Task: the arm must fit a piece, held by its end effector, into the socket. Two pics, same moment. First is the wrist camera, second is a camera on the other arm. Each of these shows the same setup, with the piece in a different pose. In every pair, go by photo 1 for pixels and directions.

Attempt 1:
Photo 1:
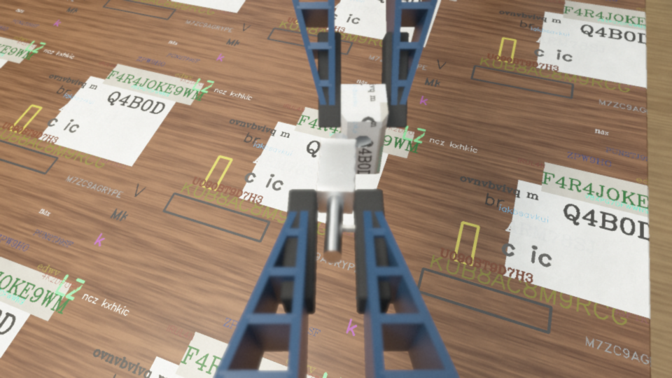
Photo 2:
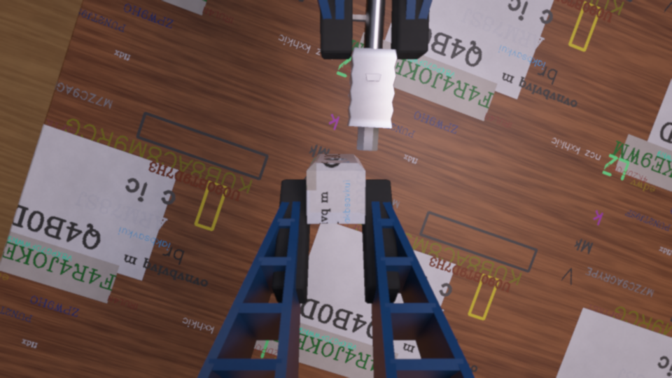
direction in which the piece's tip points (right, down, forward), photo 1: [0.05, -0.82, 0.56]
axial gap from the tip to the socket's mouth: 3.1 mm

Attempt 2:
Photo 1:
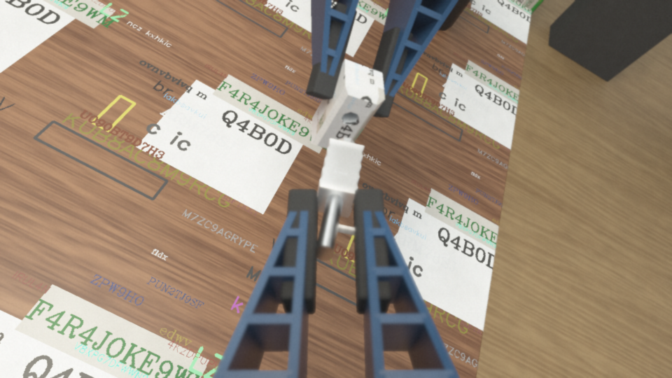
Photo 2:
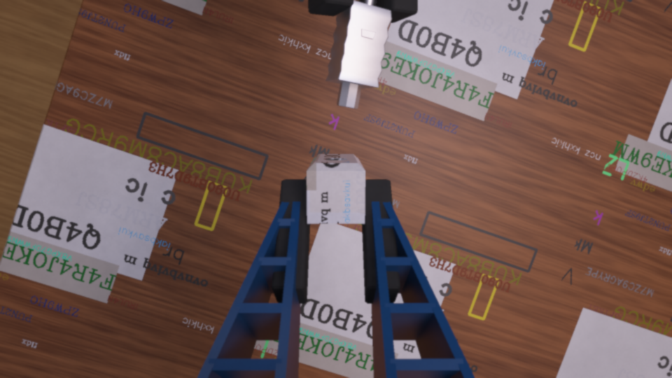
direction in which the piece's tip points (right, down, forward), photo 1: [0.16, -0.76, 0.63]
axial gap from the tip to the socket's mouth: 14.7 mm
